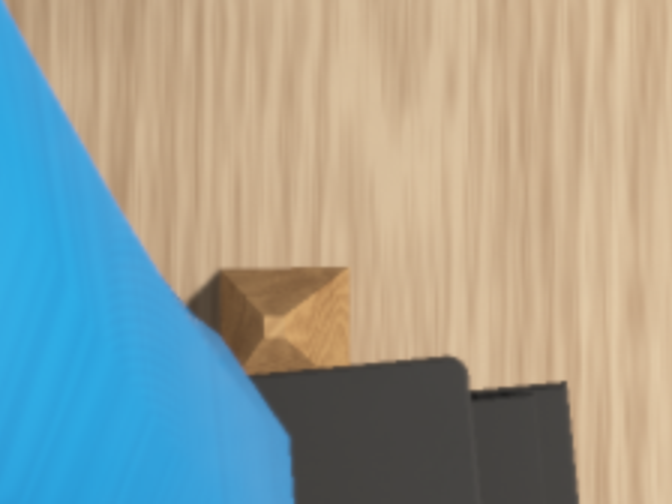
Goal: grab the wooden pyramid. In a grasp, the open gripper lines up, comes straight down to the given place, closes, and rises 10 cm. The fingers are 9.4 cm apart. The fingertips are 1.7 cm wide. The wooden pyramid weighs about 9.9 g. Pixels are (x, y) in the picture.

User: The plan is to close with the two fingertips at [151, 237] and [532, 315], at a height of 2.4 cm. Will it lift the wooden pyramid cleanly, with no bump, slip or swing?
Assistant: No
